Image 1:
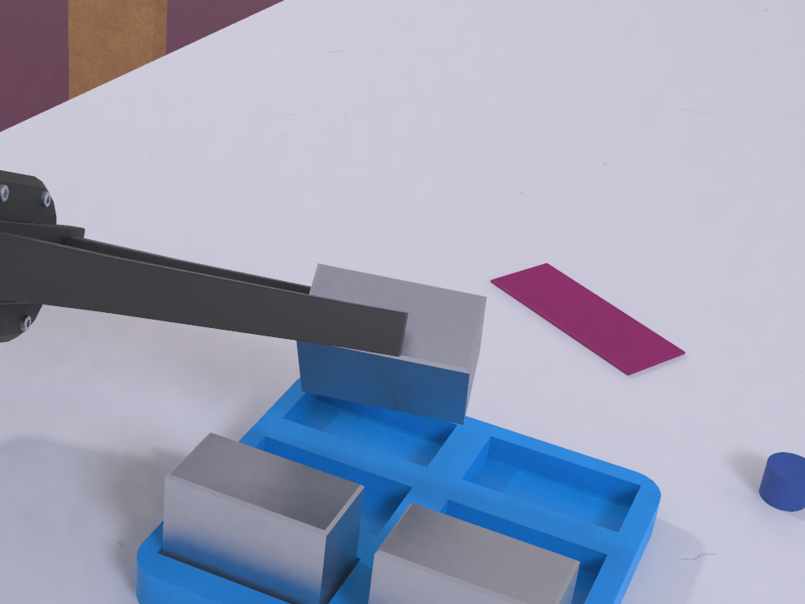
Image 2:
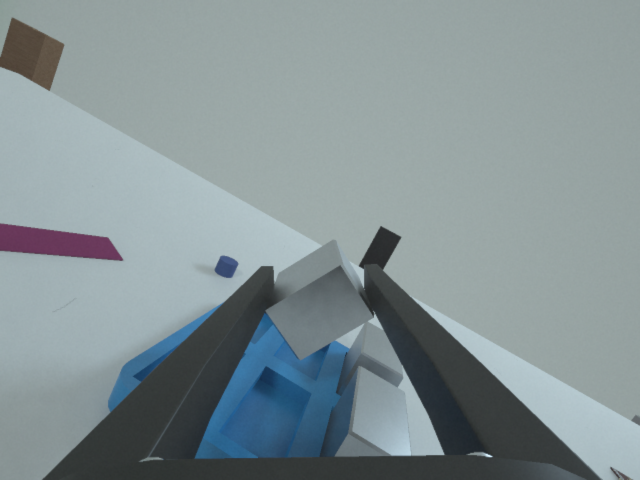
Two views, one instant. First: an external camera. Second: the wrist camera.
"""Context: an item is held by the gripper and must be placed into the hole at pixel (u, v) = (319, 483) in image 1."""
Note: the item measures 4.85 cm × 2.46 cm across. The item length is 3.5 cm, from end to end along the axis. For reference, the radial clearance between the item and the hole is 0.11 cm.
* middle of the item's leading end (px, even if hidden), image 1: x=391, y=372
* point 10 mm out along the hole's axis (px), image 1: x=321, y=457
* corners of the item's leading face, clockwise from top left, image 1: x=324, y=324, x=475, y=355, x=460, y=422, x=305, y=390
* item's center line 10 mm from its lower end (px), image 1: x=391, y=357
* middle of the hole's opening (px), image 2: x=272, y=409
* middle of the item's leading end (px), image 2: x=286, y=311
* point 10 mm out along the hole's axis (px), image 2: x=282, y=391
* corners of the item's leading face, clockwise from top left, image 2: x=277, y=275, x=301, y=310, x=297, y=358, x=264, y=312
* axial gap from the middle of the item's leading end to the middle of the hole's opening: 36 mm
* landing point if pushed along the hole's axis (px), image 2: x=252, y=375
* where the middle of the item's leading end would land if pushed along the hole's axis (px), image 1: x=379, y=470
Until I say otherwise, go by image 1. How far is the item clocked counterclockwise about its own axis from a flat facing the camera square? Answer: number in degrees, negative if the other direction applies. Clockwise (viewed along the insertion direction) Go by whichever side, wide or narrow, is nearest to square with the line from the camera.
-12
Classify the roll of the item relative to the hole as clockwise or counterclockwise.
counterclockwise
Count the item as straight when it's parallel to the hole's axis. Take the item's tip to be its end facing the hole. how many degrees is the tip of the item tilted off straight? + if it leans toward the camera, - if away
-31°
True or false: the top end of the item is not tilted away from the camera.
True
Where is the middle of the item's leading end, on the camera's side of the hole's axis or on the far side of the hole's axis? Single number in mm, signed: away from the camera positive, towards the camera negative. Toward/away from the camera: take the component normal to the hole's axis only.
10
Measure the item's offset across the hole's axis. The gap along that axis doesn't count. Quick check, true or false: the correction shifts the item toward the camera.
True
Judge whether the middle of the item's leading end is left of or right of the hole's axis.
right
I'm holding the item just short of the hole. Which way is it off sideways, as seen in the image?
Right.
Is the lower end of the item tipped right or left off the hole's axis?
right
